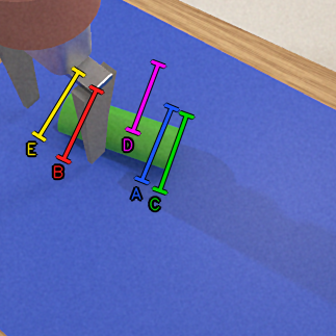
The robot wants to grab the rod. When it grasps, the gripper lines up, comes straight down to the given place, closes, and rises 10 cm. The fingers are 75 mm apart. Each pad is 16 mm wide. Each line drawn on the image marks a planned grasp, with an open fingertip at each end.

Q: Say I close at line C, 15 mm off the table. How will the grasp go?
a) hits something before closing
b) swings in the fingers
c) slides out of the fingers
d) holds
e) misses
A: d
